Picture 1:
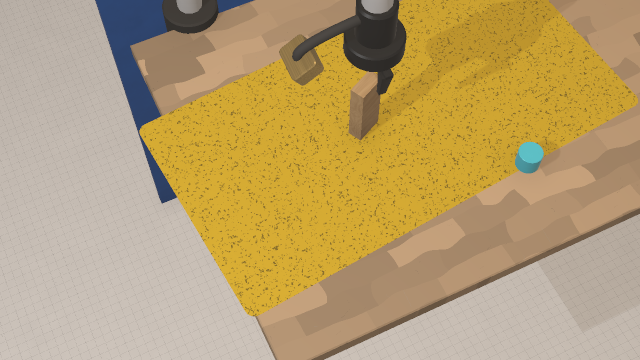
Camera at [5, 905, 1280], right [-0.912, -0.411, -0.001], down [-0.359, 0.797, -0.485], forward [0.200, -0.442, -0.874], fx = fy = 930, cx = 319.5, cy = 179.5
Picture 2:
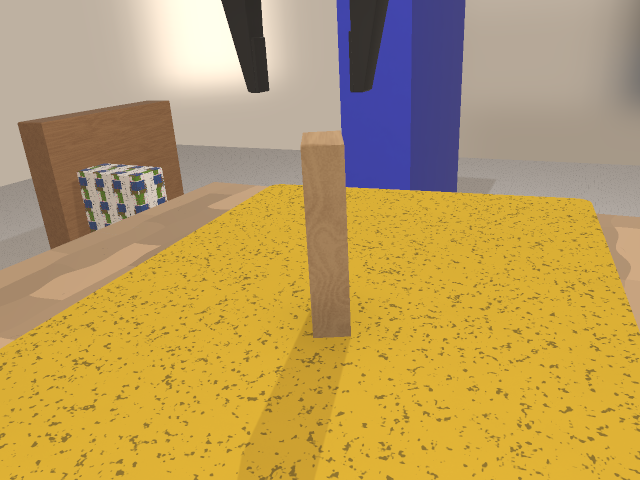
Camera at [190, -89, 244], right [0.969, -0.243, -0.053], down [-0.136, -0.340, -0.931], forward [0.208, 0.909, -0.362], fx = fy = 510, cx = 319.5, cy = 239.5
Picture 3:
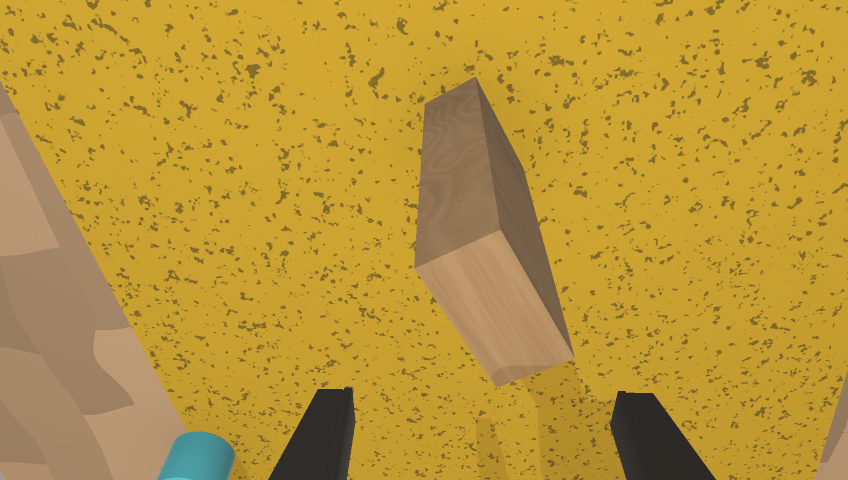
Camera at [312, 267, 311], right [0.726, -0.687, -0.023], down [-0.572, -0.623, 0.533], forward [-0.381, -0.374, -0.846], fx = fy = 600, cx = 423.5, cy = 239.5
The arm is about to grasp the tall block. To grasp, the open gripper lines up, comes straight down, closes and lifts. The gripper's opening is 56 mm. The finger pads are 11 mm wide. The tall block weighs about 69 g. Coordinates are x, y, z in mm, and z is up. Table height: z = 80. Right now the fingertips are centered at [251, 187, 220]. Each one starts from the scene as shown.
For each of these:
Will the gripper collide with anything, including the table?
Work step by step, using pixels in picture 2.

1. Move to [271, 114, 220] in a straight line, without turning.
Path of the gripper's tip: [307, 91] to [393, 101]
Height above the table: 140 mm to 140 mm
Nothing is in the way.
Answer: No.

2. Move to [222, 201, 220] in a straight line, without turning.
Path of the gripper's tip: [307, 91] to [250, 93]
Height above the table: 140 mm to 140 mm
Nothing is in the way.
Answer: No.

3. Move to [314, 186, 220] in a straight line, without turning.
Path of the gripper's tip: [307, 91] to [417, 83]
Height above the table: 140 mm to 140 mm
Nothing is in the way.
Answer: No.
